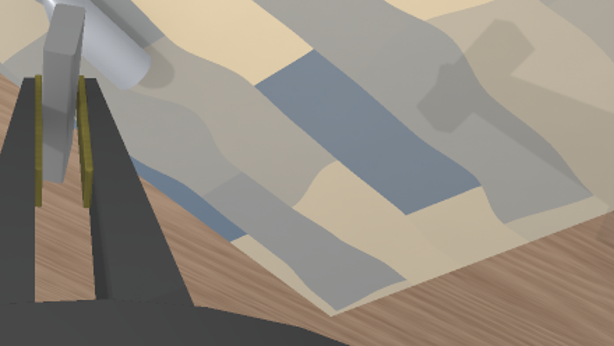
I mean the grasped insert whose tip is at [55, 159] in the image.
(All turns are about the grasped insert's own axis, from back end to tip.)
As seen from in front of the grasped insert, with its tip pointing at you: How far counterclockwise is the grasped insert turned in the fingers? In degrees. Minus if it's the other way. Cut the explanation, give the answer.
+12.2
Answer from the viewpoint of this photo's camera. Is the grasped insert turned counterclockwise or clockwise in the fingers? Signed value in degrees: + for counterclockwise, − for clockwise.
-12.2
